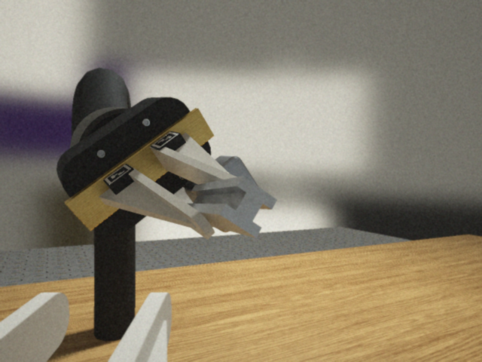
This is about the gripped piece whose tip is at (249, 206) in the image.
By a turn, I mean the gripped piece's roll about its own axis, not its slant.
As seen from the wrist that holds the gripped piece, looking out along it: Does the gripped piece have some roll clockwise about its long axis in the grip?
Yes

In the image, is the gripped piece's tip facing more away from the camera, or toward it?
Toward
